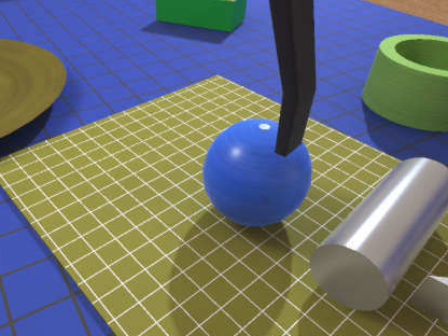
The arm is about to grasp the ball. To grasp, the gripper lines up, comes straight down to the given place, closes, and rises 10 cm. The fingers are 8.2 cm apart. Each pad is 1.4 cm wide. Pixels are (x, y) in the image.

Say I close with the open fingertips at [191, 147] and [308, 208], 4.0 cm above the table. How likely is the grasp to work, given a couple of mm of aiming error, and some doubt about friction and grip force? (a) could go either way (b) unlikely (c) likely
c
